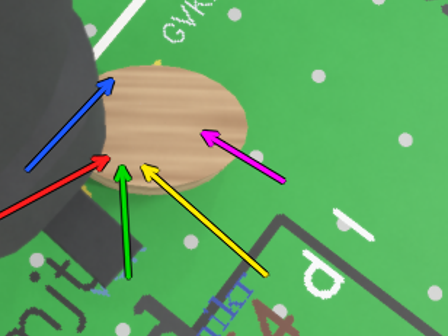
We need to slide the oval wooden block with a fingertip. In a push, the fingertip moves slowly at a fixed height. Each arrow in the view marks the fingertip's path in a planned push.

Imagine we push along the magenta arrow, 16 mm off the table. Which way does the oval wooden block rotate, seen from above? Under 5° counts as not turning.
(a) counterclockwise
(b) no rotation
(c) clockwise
a
